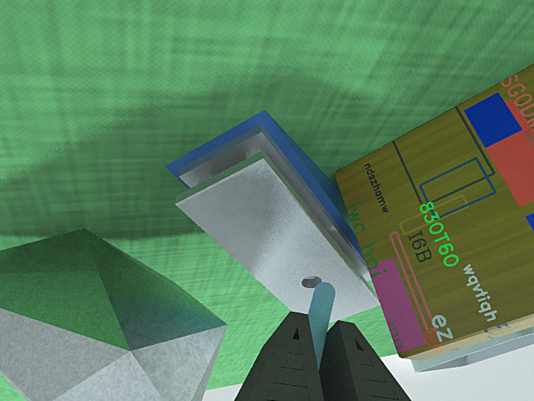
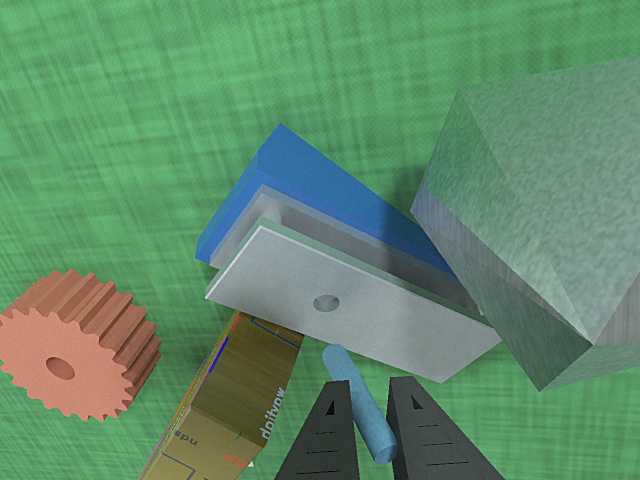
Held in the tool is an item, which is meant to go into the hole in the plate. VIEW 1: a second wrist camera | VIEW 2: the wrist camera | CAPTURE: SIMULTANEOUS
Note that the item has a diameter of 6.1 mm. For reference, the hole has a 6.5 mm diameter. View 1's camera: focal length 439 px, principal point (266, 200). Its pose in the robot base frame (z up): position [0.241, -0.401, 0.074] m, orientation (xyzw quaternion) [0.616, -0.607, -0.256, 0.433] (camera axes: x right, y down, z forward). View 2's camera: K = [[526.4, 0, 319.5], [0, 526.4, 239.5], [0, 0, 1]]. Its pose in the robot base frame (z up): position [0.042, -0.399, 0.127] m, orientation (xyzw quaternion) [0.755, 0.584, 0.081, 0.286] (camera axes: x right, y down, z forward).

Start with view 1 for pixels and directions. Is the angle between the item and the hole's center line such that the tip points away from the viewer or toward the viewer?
away
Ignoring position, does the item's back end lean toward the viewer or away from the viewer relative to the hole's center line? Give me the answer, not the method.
toward
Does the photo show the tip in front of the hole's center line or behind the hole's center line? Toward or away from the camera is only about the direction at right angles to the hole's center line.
in front
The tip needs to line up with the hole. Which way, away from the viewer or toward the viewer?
away
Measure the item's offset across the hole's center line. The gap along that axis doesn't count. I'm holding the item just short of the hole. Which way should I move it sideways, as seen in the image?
Left.
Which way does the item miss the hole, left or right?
right
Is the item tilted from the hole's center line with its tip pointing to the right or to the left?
right
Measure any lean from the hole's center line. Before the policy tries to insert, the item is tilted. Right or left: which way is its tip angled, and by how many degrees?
Right, 19 degrees
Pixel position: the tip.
(326, 284)
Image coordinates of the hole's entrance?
(311, 282)
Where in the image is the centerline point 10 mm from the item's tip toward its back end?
(319, 313)
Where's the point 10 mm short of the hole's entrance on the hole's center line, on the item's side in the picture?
(315, 310)
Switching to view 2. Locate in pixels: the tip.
(330, 347)
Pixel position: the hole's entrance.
(326, 303)
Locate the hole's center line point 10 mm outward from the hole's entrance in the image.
(329, 337)
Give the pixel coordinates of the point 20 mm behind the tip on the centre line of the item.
(366, 413)
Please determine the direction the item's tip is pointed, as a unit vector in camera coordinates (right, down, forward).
[-0.37, -0.56, 0.74]
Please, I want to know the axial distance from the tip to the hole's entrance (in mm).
6.8 mm
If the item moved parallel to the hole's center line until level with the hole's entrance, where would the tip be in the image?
(328, 325)
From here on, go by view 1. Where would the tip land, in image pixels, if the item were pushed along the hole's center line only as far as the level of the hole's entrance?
(323, 266)
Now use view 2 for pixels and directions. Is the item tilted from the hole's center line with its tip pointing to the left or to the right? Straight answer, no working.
left
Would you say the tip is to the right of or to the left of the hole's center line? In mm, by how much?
right, 0.2 mm
